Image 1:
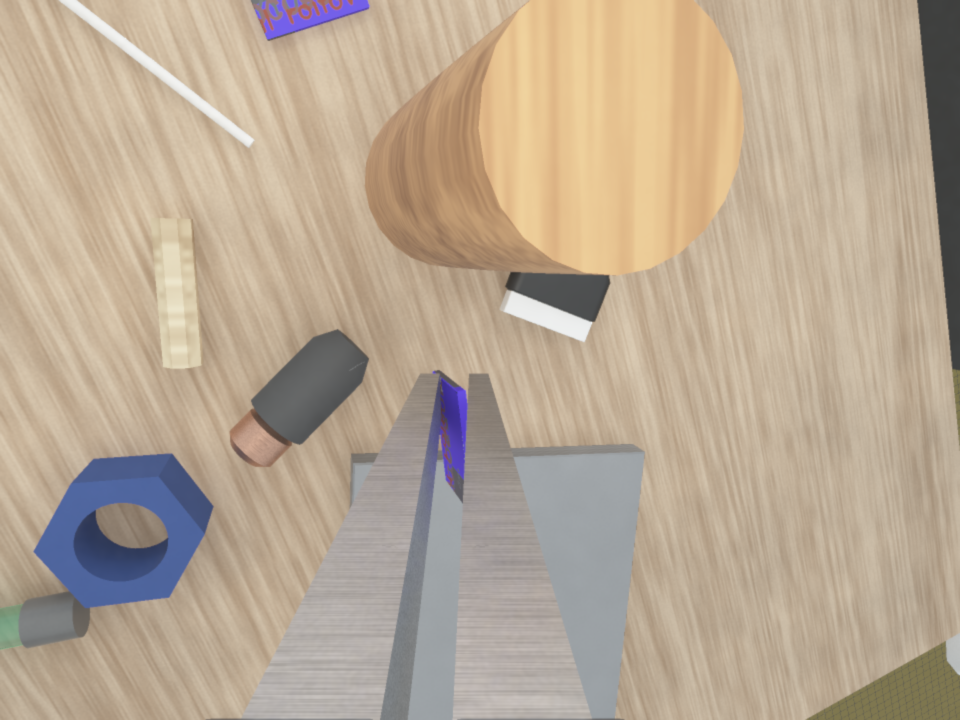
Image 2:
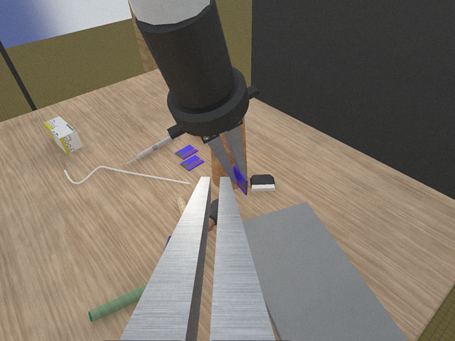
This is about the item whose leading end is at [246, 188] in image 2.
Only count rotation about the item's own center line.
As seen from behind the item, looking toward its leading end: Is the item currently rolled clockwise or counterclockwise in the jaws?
counterclockwise
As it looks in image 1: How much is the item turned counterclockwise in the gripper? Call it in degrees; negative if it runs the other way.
18
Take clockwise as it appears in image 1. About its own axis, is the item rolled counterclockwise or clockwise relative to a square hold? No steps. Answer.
counterclockwise
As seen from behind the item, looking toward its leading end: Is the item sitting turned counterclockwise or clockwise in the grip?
counterclockwise
